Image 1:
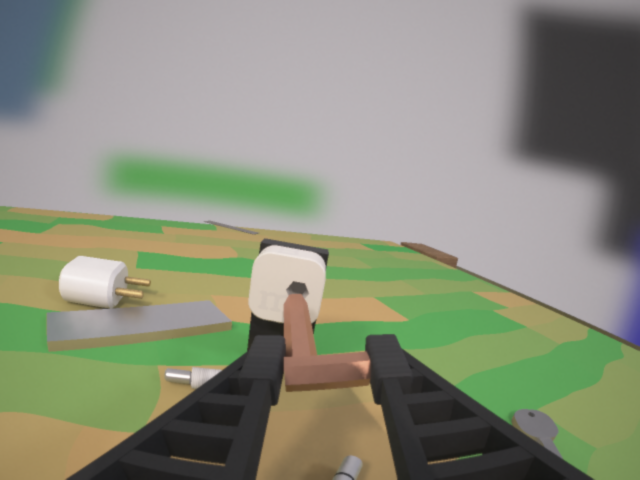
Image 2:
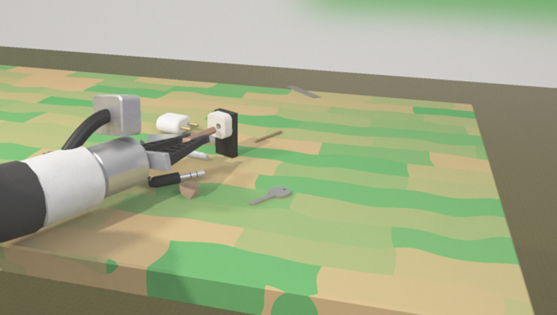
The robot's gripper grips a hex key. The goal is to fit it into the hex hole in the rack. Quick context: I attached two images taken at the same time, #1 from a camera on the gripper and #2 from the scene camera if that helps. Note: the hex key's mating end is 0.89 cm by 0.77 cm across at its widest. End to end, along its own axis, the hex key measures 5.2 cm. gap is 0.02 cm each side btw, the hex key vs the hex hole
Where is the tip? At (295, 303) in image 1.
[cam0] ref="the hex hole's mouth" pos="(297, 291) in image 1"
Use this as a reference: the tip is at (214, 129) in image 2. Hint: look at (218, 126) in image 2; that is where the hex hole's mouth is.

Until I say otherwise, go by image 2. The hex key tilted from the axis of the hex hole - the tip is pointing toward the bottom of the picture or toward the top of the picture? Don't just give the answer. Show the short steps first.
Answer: Tip at (214, 129)
30 mm back along its center line: (197, 136)
If it were straight, that would be at (195, 136)
The difference has a component of 1.3 px toward the bottom of the picture
At about 0.88 px/mm, that's 1.3 / 0.88 = 1.5 mm
Its rear end leans asin(1.5 / 30) = 3° that way, so its tip points toward the top of the picture
Answer: up
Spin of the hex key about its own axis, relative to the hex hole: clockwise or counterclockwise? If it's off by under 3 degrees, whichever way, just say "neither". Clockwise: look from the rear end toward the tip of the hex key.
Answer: counterclockwise
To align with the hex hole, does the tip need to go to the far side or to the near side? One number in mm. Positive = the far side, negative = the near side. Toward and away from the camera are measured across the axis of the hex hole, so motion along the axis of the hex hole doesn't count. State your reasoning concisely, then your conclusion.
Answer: Image 2: tip at (214, 129), hex hole at (218, 126)
Image 1: tip at (295, 303), hex hole at (297, 291)
Let g be the gap along the axis, d the offset away from image 2's camera, and s the offset downward in image 2
s ≈ 1.8 mm
In image 2 it looks 6.1 mm out along the axis: 0.74 g + 0.67 d = 6.1
In image 1 it looks 0.2 mm across the axis (right is positive): -0.88 d + 0.48 s = 0.2
Solving: g = 7.6 mm, d = 0.8 mm
Answer: -0.8
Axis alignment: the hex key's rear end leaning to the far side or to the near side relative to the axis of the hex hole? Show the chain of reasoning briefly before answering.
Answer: If it were straight, the hex key would be seen about 49° from end-on
It's seen about 43° from end-on
Its rear end leans 49 - 43 = 6° to the near side, so its tip points to the far side
Answer: near side
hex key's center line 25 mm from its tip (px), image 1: (298, 333)
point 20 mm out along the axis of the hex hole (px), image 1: (293, 311)
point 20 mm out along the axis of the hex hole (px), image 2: (206, 130)
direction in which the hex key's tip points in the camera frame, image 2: [0.53, -0.31, 0.79]
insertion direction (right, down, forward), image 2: [0.63, -0.28, 0.73]
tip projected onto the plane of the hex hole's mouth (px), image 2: (218, 128)
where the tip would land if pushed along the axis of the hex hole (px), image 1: (296, 296)
